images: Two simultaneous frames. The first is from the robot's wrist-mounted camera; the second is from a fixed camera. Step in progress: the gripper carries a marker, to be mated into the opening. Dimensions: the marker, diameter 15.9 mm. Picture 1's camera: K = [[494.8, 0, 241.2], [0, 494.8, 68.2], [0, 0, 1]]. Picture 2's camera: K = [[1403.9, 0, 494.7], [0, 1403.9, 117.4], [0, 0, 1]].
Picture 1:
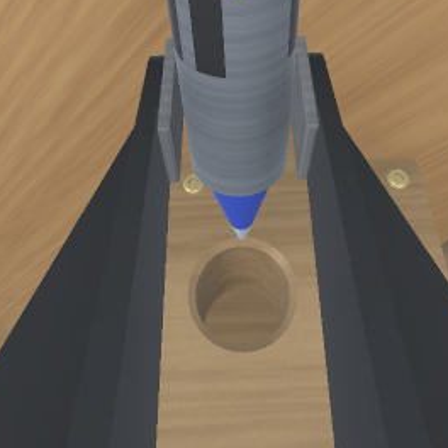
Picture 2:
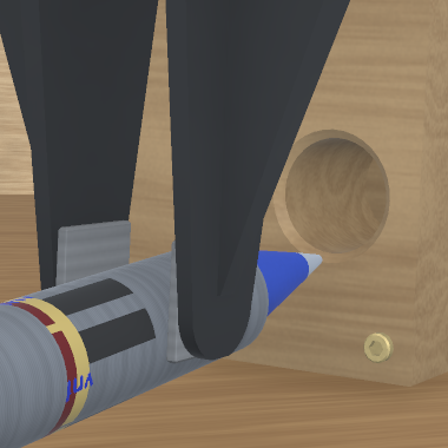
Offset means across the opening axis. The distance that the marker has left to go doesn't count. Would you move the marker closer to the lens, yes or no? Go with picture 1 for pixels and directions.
Yes
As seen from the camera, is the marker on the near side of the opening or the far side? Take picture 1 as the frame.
far
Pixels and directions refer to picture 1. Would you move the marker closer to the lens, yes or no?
Yes
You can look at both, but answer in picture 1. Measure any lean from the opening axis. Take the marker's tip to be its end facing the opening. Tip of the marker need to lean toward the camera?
No
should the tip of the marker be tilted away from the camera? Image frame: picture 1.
yes
